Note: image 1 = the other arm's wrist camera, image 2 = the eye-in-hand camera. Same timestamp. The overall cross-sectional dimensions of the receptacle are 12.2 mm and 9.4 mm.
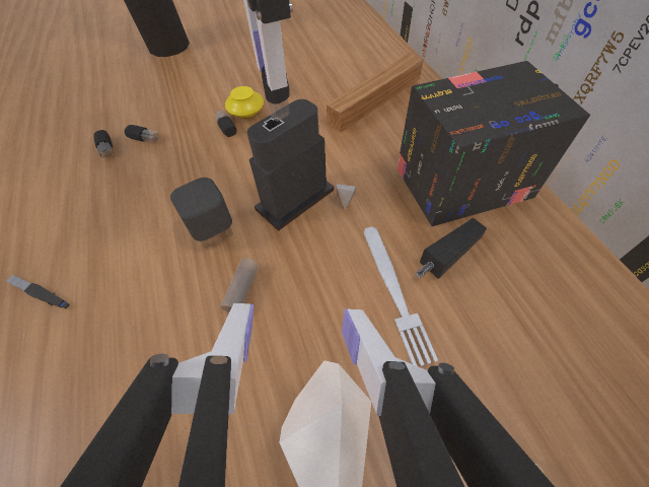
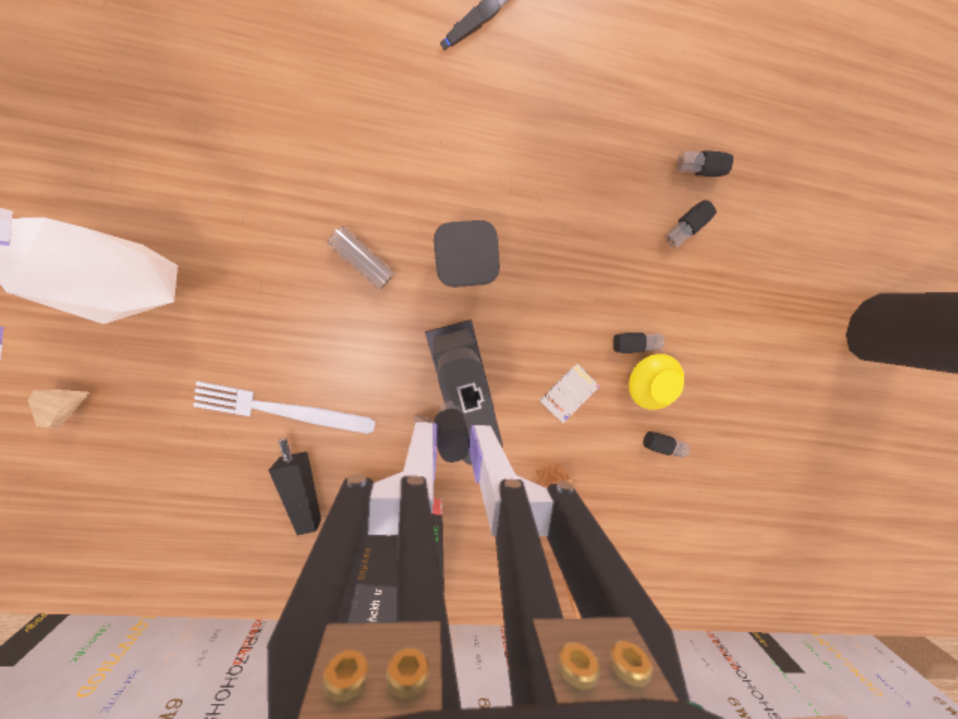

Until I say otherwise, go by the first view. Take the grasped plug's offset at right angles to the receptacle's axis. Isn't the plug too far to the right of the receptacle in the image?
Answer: Yes
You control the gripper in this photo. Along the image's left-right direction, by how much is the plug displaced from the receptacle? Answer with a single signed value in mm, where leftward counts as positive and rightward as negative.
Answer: -6.4 mm
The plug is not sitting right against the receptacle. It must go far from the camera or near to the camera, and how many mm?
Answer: Far from the camera, by 9.4 mm.
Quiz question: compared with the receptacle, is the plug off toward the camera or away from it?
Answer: Toward it
